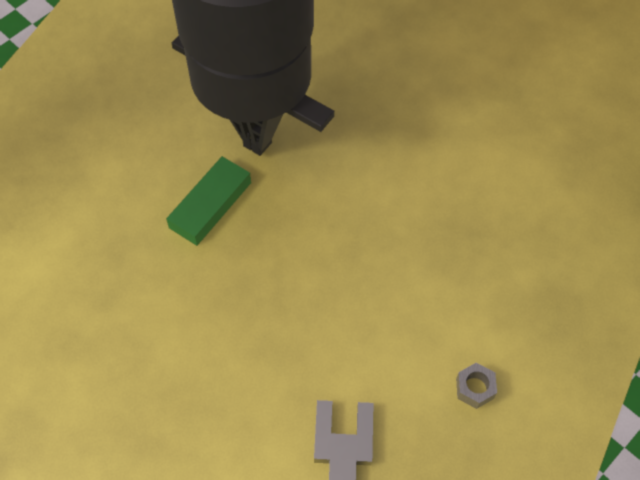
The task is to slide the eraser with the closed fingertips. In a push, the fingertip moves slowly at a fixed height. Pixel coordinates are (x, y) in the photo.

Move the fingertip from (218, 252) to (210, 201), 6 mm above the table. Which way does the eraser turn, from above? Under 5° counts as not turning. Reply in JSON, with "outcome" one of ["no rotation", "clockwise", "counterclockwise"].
{"outcome": "clockwise"}
